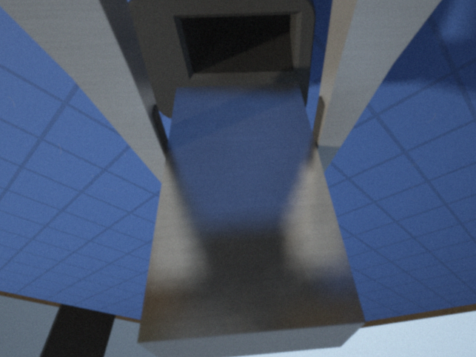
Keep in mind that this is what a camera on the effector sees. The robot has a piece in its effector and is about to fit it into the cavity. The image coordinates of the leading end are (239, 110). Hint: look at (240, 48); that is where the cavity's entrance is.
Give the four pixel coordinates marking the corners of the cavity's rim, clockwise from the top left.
(179, 20), (296, 16), (293, 73), (192, 76)
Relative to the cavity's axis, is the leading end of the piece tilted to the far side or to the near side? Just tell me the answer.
far side
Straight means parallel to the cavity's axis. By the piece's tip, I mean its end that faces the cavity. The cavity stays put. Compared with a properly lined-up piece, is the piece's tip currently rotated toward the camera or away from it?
The tip is rotated 3° away from the camera.
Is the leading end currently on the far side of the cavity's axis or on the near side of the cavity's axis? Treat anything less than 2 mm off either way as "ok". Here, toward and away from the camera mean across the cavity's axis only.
far side
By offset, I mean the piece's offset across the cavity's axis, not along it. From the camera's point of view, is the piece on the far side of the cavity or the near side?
The far side
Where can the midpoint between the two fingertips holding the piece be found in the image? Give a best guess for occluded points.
(243, 178)
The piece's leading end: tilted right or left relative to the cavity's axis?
left
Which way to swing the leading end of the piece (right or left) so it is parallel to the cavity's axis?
right
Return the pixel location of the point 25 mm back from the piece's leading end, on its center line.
(242, 153)
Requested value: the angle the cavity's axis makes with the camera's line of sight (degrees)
29
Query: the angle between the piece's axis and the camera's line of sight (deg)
37
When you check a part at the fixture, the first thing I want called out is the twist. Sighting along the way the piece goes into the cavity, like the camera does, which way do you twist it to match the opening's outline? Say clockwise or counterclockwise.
counterclockwise
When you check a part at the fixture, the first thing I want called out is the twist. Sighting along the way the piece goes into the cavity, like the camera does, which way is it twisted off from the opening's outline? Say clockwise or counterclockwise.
clockwise
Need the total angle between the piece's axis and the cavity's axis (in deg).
6
